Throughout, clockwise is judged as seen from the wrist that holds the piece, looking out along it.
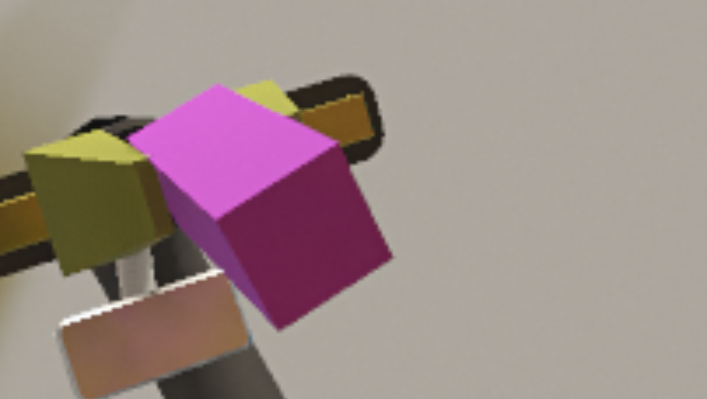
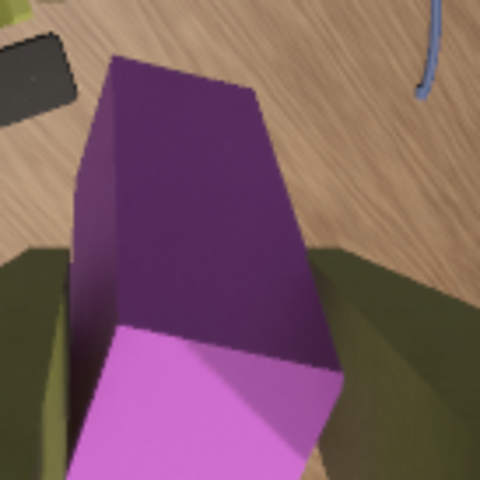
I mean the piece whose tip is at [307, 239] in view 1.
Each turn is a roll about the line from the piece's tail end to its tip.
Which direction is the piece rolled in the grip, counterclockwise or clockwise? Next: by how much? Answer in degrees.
15 deg clockwise
